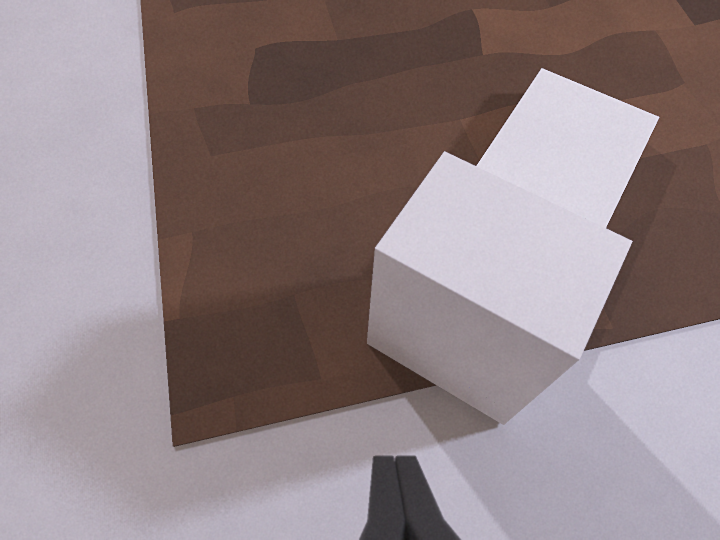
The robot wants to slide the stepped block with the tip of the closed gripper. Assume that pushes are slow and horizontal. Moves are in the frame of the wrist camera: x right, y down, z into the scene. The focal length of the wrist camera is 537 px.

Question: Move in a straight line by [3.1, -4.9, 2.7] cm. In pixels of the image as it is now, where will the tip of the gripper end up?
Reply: [502, 266]

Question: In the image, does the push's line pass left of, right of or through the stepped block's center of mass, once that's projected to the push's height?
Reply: Through it

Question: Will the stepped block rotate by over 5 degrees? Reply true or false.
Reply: false
